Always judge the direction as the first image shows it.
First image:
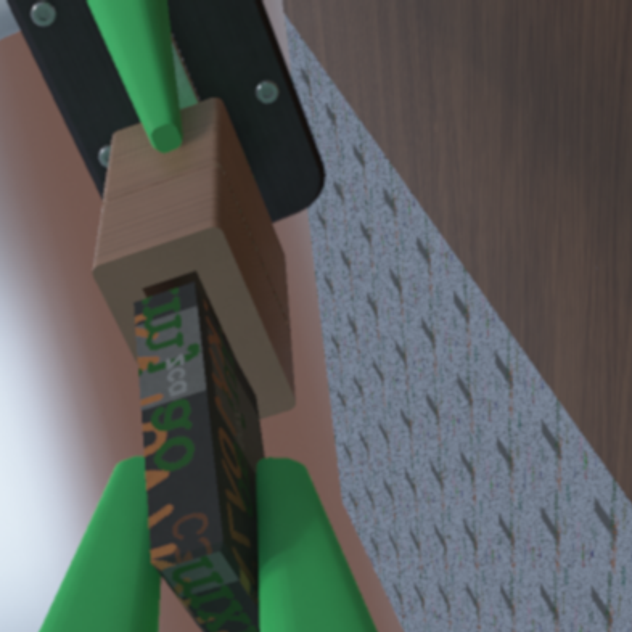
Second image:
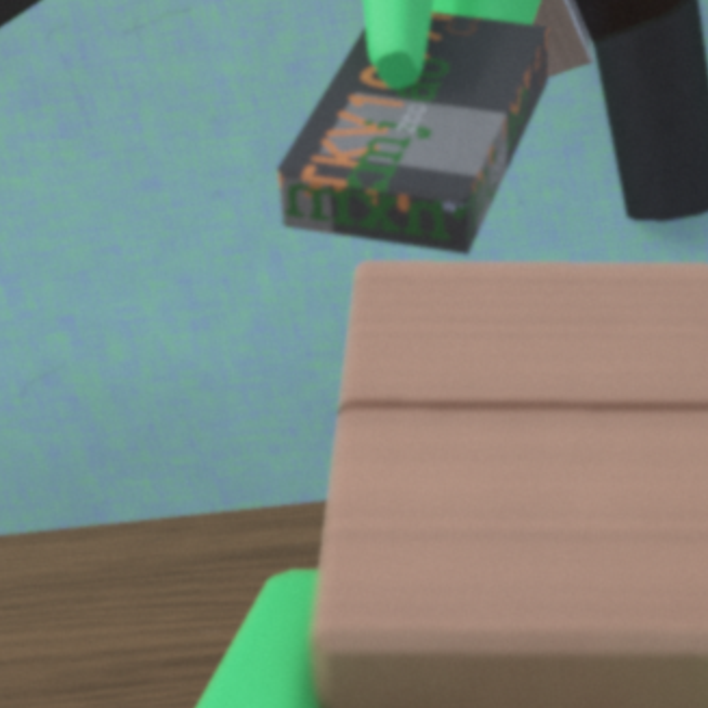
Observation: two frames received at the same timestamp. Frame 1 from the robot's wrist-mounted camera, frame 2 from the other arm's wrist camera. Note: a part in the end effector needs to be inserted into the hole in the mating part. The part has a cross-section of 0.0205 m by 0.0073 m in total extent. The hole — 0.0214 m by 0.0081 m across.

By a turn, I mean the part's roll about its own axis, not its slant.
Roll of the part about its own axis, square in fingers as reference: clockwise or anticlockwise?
anticlockwise
